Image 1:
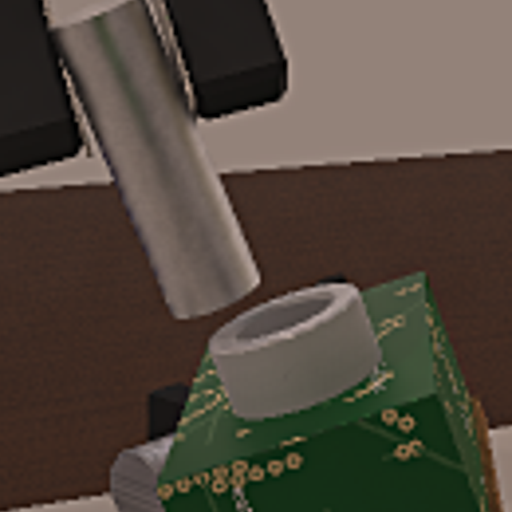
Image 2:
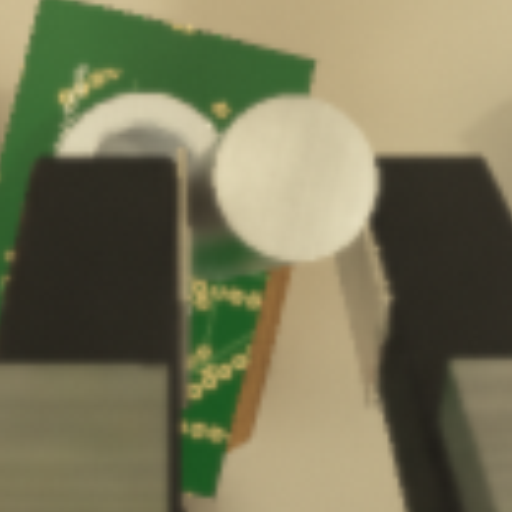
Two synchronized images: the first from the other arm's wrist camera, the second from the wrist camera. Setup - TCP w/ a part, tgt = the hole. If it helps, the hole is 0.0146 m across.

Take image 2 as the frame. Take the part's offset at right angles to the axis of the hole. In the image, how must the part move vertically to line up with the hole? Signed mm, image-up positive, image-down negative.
+5.0 mm

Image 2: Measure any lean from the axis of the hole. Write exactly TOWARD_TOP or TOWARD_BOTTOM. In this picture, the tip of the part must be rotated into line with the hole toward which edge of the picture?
TOWARD_TOP

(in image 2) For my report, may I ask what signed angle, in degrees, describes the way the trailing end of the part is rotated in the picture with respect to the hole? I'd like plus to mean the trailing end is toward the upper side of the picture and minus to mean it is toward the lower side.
+4.9°

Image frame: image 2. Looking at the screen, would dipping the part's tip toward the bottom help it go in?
No

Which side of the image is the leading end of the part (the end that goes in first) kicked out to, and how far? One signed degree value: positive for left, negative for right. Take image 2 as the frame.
1.8°

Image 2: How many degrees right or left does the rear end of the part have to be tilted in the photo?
1.8° left.

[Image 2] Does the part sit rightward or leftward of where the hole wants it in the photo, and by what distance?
Rightward, 7.5 mm
